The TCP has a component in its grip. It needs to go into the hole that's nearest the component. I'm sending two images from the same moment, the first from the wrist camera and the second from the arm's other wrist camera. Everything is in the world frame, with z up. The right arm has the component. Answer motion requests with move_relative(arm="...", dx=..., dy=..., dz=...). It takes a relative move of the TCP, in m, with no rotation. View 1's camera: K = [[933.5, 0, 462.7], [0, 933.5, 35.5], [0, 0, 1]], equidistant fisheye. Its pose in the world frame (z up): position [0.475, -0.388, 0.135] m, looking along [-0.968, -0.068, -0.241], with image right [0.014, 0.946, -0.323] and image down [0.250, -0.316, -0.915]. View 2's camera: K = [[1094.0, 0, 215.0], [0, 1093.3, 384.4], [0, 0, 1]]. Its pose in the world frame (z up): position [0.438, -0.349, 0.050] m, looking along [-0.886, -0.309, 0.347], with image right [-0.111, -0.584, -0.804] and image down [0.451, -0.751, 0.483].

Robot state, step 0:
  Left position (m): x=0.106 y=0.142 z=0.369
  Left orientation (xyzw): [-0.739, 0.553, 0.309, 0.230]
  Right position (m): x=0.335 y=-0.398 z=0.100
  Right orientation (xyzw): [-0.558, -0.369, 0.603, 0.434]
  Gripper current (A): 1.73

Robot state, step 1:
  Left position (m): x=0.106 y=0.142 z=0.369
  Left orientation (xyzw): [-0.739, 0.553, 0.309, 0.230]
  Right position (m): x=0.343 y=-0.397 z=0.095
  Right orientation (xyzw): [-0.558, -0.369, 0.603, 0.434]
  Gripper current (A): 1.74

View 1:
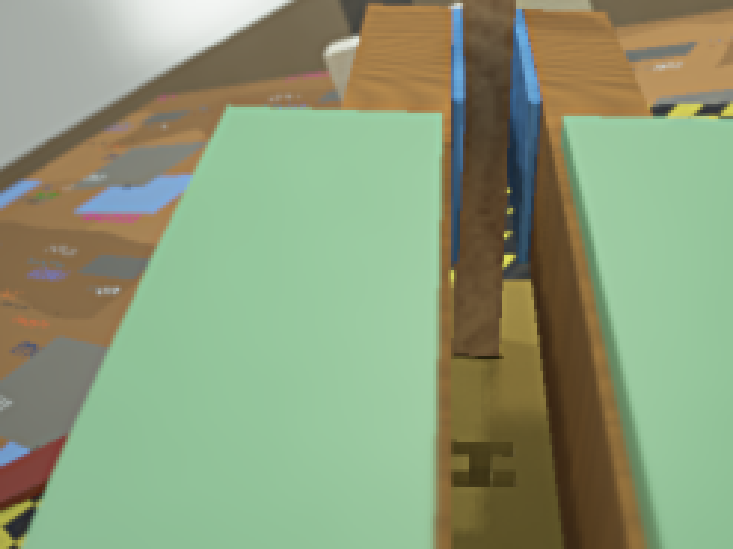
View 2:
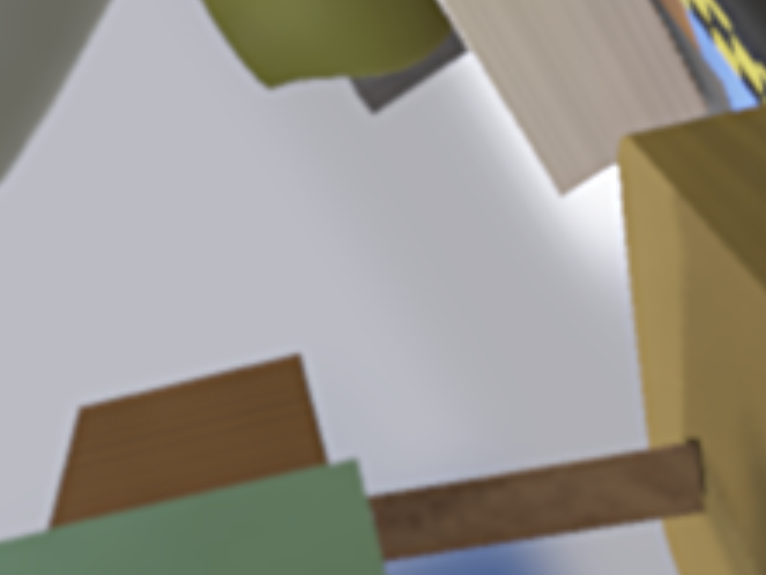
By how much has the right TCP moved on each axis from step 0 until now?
x=0.008 y=0.001 z=-0.005
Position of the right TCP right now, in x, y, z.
x=0.343 y=-0.397 z=0.095
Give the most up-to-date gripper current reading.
1.74 A
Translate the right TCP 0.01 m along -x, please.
move_relative(arm="right", dx=-0.010, dy=0.000, dz=0.000)
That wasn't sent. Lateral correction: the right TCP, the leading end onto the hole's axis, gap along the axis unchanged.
move_relative(arm="right", dx=0.000, dy=0.000, dz=0.000)
